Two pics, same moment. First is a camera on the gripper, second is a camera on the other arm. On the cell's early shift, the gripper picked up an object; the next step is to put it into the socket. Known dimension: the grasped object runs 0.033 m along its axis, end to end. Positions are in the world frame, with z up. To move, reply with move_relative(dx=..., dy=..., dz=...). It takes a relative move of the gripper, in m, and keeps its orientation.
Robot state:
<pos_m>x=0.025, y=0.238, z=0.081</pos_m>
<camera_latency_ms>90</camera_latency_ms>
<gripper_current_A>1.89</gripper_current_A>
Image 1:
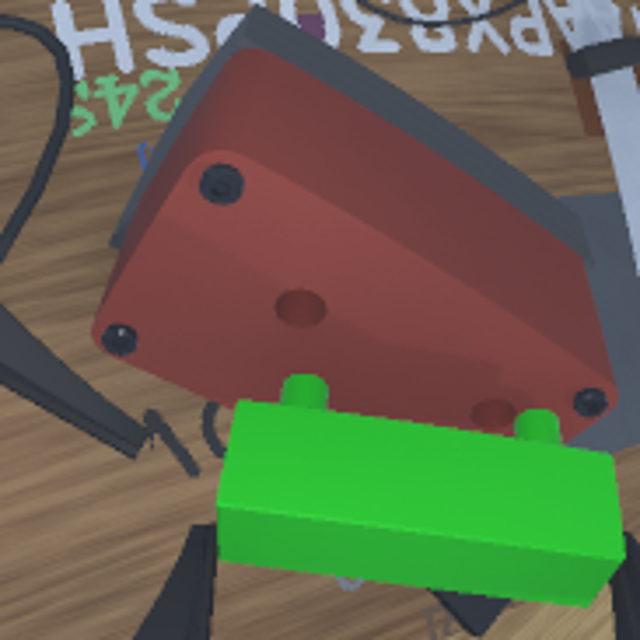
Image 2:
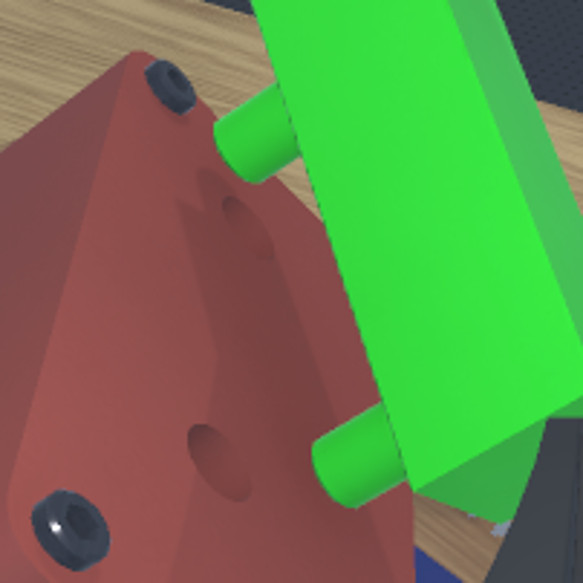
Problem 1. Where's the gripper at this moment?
x=0.025, y=0.238, z=0.081
